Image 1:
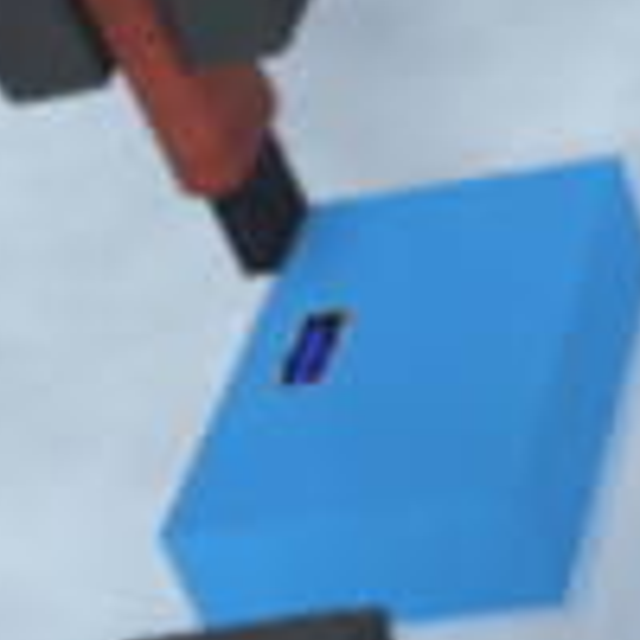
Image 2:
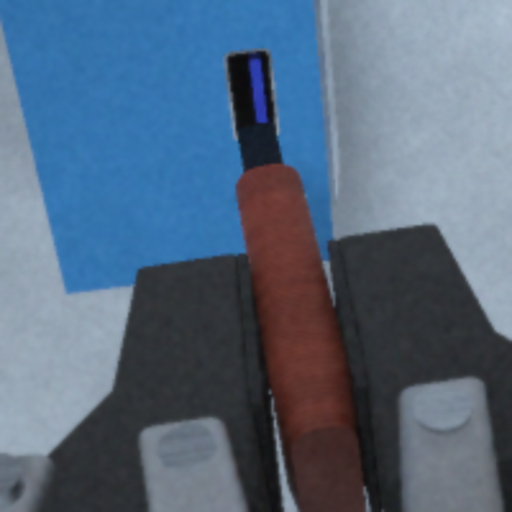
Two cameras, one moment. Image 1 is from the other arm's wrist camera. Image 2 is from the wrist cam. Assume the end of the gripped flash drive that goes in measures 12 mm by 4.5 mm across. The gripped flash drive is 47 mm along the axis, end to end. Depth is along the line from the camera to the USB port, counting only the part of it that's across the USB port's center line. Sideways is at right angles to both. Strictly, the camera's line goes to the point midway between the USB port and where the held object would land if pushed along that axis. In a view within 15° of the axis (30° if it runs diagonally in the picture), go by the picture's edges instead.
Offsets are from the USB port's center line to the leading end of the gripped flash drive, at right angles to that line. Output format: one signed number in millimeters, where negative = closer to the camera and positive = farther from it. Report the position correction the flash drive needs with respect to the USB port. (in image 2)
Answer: -3

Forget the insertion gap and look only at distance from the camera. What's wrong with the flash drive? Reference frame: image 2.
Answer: Too far from the camera.

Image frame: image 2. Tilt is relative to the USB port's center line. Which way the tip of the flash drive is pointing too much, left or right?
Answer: It points too much to the left.

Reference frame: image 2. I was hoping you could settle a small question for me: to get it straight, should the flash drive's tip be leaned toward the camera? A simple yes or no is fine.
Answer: No
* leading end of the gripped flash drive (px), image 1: (279, 244)
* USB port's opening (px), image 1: (313, 348)
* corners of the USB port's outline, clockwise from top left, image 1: (306, 315), (350, 308), (320, 383), (274, 389)
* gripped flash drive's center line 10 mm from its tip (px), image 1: (241, 165)
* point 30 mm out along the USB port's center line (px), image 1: (208, 115)
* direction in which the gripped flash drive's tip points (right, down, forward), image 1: [0.31, 0.82, 0.47]
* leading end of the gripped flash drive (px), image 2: (261, 165)
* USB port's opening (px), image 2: (252, 95)
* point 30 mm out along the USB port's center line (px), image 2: (271, 242)
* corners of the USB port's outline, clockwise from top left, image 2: (226, 55), (267, 50), (276, 134), (237, 139)
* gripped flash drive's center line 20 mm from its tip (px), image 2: (285, 276)
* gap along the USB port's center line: 12 mm
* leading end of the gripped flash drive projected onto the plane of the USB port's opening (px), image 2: (254, 112)
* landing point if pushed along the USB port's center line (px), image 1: (319, 333)

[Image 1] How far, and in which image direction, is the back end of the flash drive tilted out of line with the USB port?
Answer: 1.6° to the left

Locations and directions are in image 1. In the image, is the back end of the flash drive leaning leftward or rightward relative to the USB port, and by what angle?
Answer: Leftward, 1.6°
